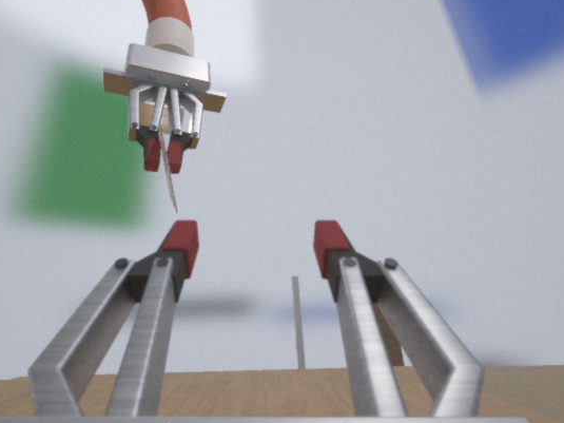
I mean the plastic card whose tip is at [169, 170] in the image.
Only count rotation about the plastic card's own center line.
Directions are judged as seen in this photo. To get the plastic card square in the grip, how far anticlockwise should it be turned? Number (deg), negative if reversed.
-17
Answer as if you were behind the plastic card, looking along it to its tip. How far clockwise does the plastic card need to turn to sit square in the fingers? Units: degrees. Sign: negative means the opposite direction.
-17
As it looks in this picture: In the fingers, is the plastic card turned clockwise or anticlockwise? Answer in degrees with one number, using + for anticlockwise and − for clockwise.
+17
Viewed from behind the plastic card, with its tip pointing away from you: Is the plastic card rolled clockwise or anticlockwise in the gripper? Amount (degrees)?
clockwise, 17 degrees
